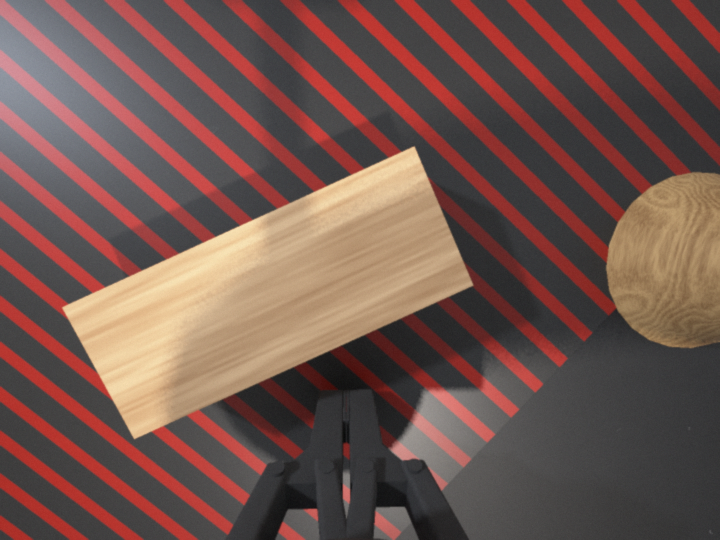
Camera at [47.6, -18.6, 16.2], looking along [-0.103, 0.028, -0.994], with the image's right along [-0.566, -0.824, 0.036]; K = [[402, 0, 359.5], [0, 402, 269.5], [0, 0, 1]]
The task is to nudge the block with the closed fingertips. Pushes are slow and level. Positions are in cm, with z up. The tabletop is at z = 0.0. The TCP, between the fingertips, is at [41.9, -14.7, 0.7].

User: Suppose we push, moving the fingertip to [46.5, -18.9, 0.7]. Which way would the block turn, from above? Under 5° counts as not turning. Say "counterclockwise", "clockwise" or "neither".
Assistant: counterclockwise

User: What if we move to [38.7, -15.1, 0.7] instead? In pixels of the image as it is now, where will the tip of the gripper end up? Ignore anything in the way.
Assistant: [399, 457]

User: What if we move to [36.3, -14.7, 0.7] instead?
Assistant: [422, 507]

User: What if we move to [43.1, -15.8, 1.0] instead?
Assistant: [351, 365]

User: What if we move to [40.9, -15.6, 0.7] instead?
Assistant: [379, 408]

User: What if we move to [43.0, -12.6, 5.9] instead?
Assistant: [258, 496]
